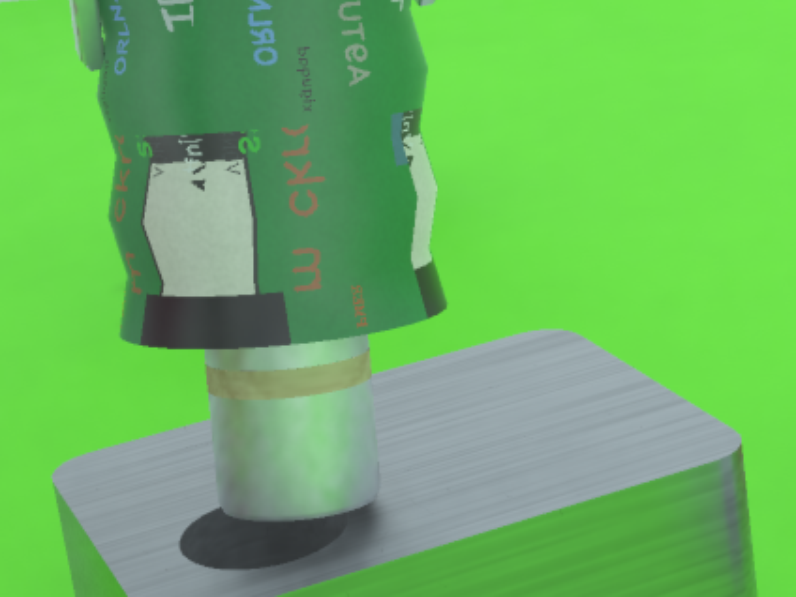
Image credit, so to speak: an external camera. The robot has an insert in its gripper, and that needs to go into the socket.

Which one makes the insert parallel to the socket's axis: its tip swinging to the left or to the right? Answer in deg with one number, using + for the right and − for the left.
+4
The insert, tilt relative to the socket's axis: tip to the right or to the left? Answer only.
left
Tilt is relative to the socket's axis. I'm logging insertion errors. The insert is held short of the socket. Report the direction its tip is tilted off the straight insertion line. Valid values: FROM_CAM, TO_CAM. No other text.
TO_CAM
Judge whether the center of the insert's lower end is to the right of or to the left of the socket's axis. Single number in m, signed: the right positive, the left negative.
+0.006
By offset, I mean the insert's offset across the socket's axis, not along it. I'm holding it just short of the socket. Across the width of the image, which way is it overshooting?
To the right.
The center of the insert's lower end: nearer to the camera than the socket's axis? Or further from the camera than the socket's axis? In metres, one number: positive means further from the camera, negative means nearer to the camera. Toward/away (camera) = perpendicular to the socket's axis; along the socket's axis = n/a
+0.003
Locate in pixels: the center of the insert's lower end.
(300, 500)
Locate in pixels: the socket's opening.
(263, 529)
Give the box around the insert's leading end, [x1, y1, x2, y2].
[223, 481, 377, 521]
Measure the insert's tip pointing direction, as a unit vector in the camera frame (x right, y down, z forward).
[0.08, 0.99, 0.08]
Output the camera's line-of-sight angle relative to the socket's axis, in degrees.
66 deg
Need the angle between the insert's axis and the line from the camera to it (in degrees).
76 deg
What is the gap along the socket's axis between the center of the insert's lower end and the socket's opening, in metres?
0.002 m
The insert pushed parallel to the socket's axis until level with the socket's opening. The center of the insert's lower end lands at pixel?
(302, 514)
